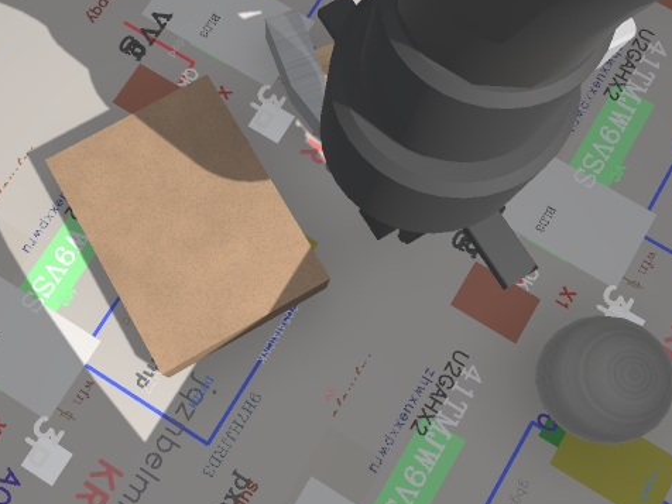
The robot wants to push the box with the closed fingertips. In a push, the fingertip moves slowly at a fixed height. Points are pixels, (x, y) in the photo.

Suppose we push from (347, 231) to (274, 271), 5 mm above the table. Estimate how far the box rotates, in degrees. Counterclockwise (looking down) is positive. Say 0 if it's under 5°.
-13
